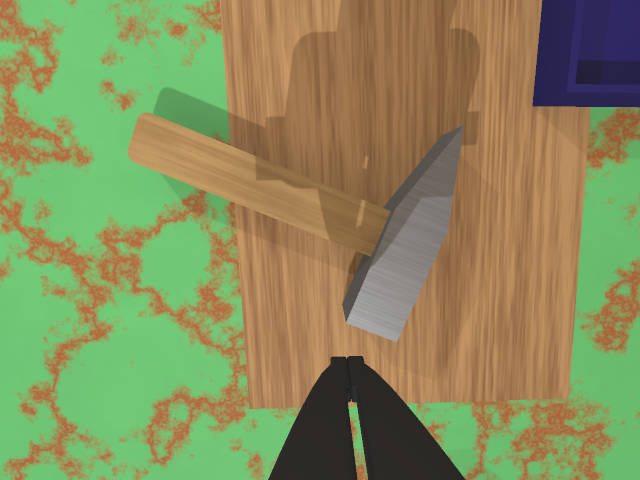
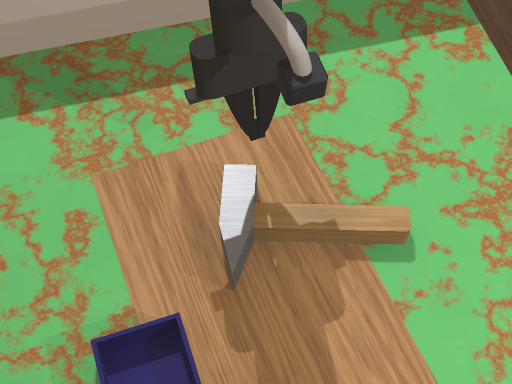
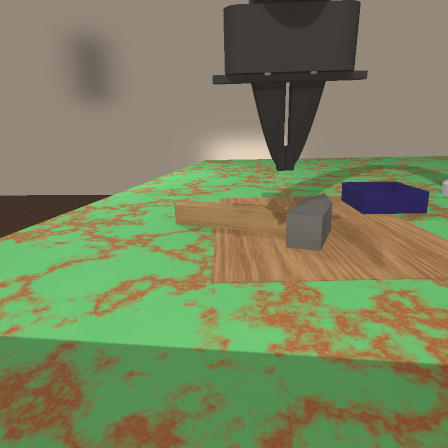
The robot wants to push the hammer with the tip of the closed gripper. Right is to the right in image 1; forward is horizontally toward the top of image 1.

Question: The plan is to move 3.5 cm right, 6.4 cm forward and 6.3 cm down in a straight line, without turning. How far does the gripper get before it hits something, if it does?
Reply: About 6.1 cm
